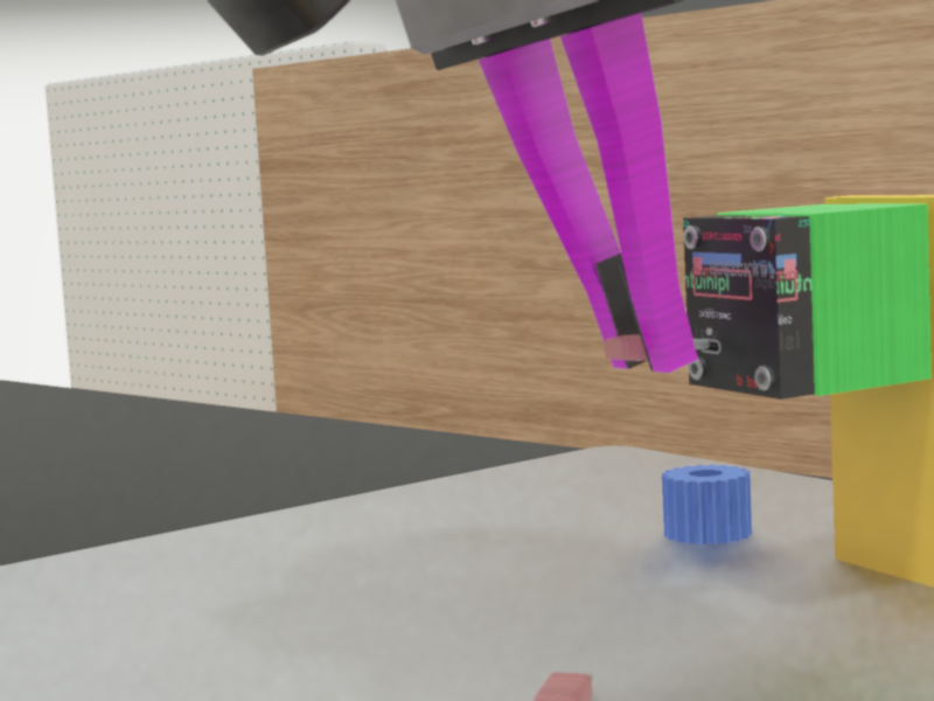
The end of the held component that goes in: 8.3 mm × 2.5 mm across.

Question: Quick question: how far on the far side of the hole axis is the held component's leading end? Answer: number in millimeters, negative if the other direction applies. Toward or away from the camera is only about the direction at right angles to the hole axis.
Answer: -2
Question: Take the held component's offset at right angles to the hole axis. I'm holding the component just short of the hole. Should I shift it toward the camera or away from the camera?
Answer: I should shift it away from the camera.
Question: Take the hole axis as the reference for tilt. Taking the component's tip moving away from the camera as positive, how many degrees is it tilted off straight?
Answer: -2°
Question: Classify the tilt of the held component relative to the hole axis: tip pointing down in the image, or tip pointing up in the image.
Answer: Down
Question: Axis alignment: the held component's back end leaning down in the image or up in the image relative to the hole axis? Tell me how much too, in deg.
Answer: Up, 3 degrees
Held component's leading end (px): (701, 343)
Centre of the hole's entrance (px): (710, 346)
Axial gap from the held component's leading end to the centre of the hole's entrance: 5 mm
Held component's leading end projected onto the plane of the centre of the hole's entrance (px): (714, 342)
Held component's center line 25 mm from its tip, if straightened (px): (628, 353)
